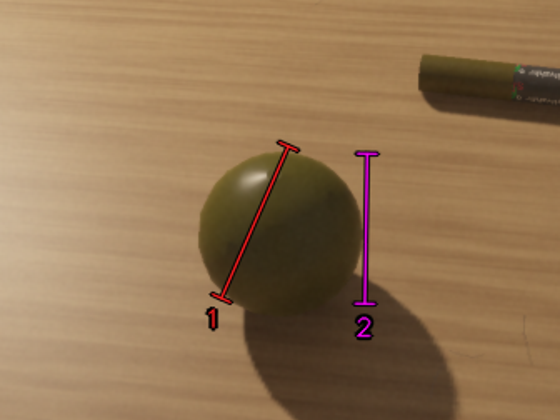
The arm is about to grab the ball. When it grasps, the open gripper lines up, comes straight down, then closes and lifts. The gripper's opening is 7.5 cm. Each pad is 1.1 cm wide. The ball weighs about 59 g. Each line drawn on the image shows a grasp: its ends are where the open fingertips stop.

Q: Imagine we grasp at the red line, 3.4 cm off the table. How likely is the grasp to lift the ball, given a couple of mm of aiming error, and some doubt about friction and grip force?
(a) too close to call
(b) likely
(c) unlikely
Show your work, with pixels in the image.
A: Open fingertips: (221, 298) and (288, 146)
Way in: clear.
The fingers overlap it by 2.3 cm from their tips.
Width at the pads: 5.4 cm
Once gripped, the pads press on it about 15° from head-on.
Weight: about 59 g
Center of mass: (281, 233), 0.9 cm horizontally from the middle of where it's gripped
The pads can hold that.
Answer: b
